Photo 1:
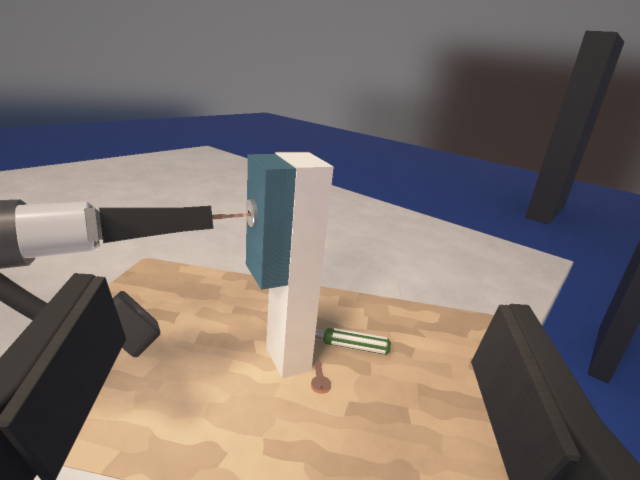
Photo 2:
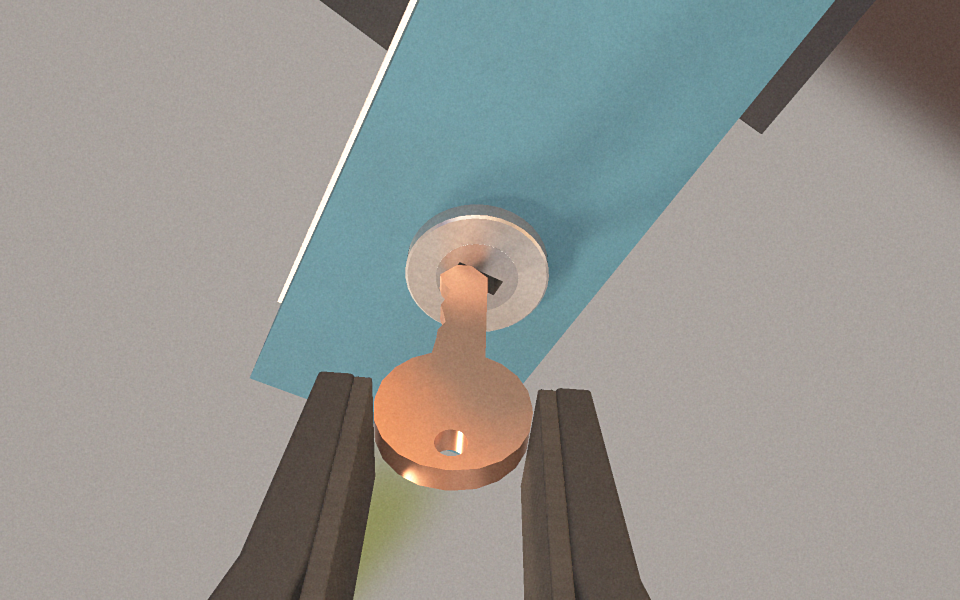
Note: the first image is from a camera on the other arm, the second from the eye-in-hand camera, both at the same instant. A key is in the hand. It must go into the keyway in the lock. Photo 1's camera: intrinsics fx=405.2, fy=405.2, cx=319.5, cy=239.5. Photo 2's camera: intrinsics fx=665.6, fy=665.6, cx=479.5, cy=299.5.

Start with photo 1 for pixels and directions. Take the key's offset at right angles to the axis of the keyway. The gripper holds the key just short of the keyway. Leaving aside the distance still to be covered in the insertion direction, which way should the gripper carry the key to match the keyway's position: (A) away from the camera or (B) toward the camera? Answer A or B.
A
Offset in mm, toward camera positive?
2.2 mm
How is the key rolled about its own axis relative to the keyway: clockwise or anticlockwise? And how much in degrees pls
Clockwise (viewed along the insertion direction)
24° anticlockwise
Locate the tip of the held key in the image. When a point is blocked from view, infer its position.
[250, 214]
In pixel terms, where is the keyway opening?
[249, 213]
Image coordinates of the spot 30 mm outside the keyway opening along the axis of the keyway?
[213, 216]
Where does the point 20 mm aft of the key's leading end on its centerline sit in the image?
[226, 216]
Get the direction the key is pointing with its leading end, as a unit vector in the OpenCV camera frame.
[0.90, -0.10, 0.43]
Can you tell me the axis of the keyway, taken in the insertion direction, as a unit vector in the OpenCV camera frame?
[0.90, -0.10, 0.43]
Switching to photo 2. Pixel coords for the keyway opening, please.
[476, 278]
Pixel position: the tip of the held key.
[464, 272]
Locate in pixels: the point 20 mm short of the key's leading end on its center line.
[457, 355]
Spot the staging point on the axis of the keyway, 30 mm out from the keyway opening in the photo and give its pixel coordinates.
[470, 414]
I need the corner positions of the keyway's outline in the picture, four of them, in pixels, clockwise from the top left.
[459, 261], [503, 281], [493, 295], [450, 276]
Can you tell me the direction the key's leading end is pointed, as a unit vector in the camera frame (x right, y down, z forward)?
[0.03, -0.61, 0.79]
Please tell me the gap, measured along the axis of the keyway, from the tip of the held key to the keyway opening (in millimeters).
0.2
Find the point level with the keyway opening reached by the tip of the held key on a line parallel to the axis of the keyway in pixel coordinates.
[464, 271]
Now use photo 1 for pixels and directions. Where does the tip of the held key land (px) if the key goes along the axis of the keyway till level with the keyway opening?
[250, 214]
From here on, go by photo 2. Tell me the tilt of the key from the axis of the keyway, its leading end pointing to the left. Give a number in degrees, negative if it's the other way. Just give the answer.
0
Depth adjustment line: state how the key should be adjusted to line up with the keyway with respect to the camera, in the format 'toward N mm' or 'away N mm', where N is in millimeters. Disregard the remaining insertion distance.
away 1.3 mm
